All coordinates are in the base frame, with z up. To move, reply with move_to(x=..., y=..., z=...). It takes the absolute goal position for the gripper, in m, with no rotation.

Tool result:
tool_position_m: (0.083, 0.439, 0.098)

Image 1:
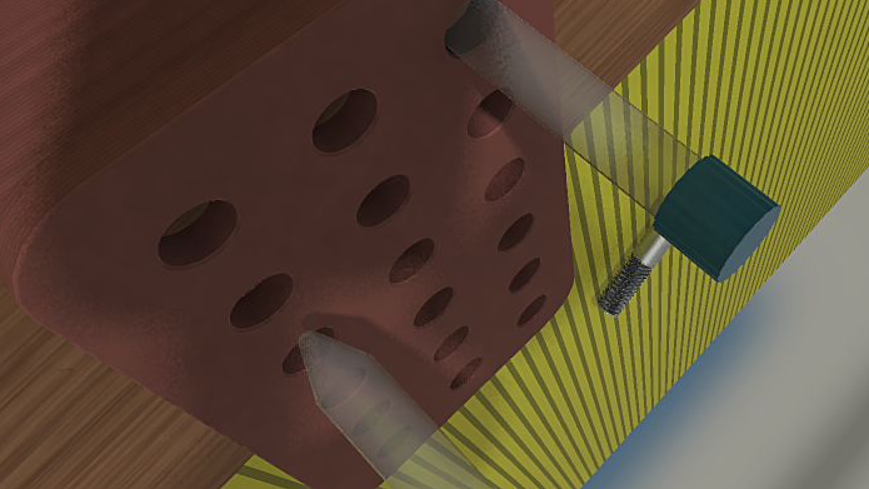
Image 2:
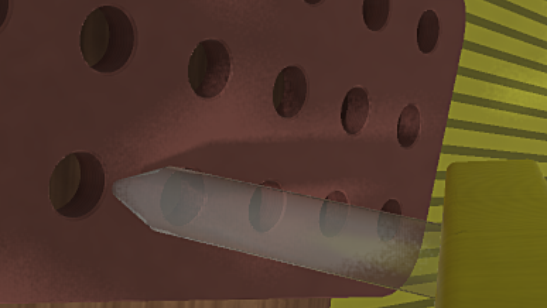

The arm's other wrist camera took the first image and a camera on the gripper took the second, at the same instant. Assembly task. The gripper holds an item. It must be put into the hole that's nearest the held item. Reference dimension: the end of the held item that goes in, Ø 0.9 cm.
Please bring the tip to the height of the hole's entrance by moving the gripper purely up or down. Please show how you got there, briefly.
Now at (0.083, 0.439, 0.098)
Move by (0.000, 0.000, -0.008)
x: 0.083 + 0.000 = 0.083
y: 0.439 + 0.000 = 0.439
z: 0.098 - 0.008 = 0.090
So: move_to(x=0.083, y=0.439, z=0.090)
